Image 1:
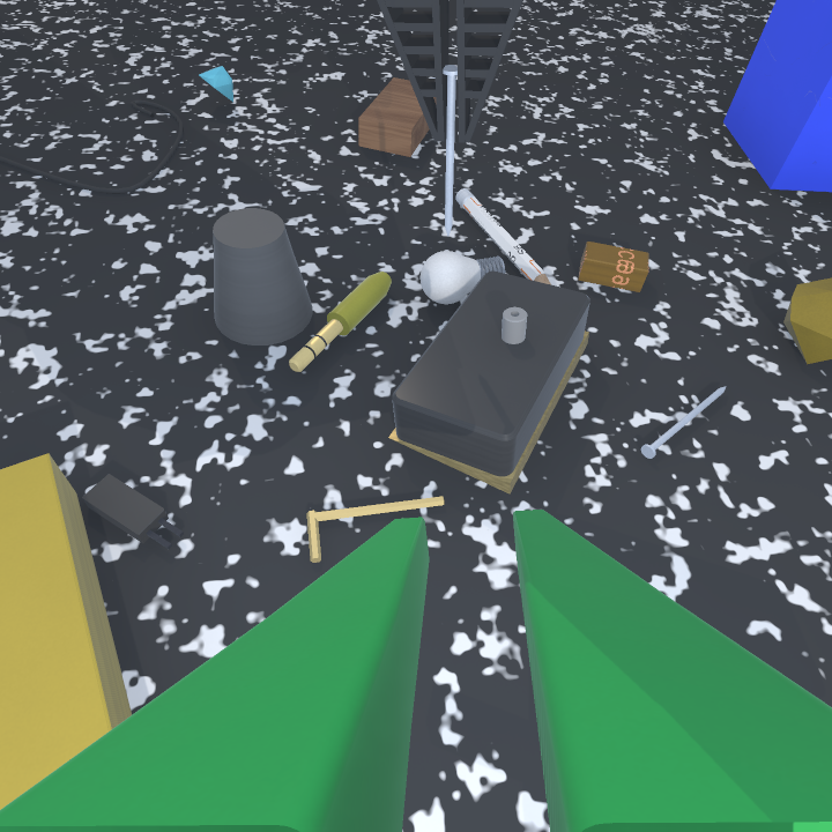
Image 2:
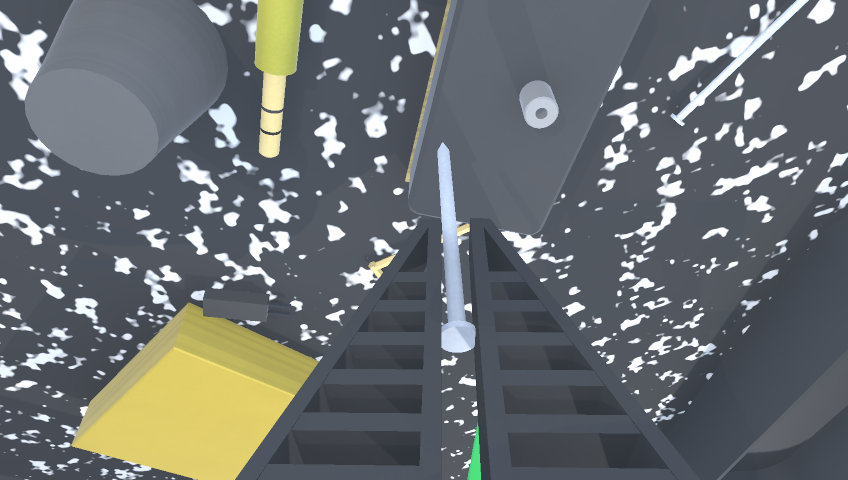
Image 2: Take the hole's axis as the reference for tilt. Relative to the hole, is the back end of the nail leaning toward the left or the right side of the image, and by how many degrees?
Toward the right side, 2.1 degrees
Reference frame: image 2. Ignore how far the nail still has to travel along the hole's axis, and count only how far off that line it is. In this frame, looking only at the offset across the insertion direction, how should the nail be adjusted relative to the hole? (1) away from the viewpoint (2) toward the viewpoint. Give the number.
1
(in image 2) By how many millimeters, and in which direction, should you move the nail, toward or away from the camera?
11.5 mm away from the camera
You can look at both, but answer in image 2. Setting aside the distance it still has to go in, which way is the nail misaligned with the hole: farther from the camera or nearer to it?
Nearer
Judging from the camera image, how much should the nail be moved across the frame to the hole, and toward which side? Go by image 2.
23.9 mm toward the right
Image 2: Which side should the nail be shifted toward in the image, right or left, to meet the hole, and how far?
Right, 23.9 mm
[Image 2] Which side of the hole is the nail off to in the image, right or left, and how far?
Left, 23.9 mm
